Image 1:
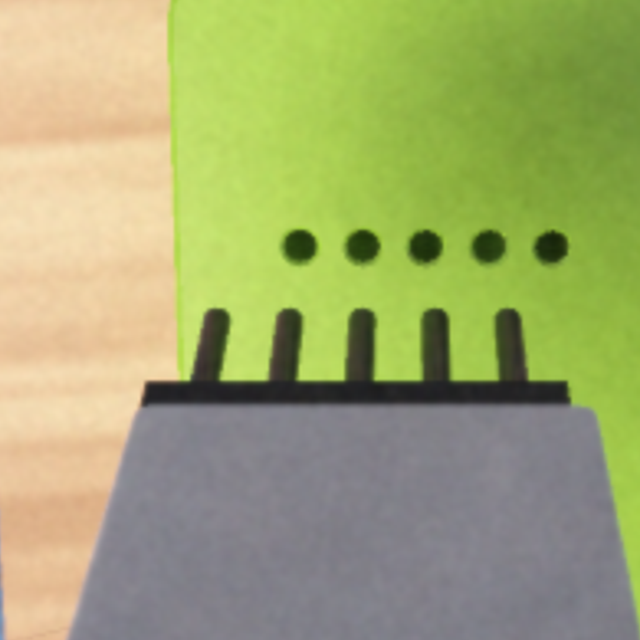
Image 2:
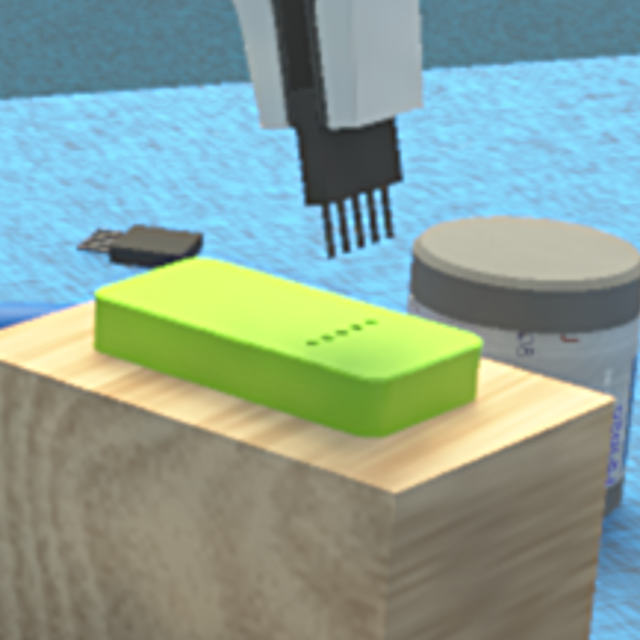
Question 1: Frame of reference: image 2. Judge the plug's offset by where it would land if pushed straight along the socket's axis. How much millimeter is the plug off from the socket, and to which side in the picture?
3 mm to the right
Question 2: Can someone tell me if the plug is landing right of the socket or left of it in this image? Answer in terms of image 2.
It's landing right of it.
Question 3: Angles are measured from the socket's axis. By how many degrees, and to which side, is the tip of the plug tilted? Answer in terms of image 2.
11° to the right
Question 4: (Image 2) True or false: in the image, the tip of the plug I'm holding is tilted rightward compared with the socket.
True
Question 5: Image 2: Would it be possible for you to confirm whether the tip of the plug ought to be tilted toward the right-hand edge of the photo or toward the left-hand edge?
It ought to be tilted toward the left-hand edge.
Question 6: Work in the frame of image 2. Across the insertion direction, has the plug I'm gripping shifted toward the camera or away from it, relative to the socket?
It has shifted away from the camera.
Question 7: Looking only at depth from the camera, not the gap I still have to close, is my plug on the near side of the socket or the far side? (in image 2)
It's on the far side.
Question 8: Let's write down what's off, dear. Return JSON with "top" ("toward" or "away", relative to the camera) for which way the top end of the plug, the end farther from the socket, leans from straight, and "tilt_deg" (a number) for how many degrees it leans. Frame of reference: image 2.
{"top": "away", "tilt_deg": 7}
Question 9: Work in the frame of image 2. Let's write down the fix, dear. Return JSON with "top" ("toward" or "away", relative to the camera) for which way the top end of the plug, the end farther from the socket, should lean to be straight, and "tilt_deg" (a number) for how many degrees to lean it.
{"top": "toward", "tilt_deg": 7}
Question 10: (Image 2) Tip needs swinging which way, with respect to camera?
Away from the camera.
